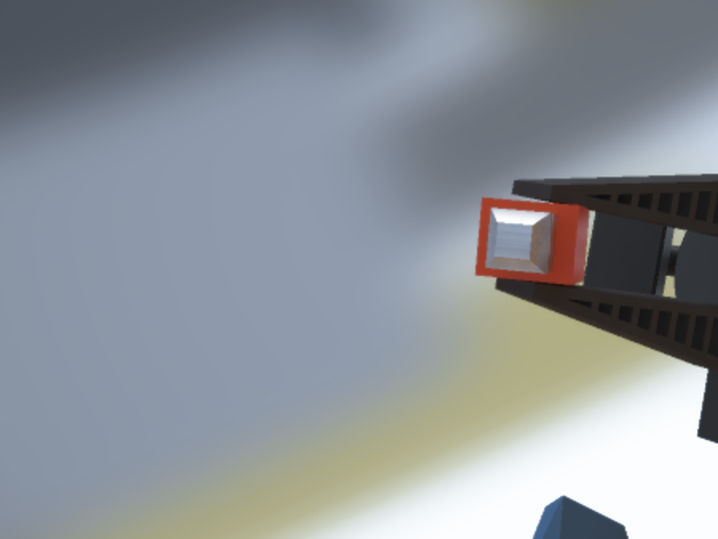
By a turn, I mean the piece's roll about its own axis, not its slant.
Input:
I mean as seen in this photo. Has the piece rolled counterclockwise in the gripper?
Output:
Yes
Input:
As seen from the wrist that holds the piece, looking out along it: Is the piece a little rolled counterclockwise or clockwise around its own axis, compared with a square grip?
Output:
Clockwise
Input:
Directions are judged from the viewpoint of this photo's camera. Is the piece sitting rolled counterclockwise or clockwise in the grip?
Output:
Counterclockwise
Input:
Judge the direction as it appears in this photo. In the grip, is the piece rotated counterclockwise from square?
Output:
Yes
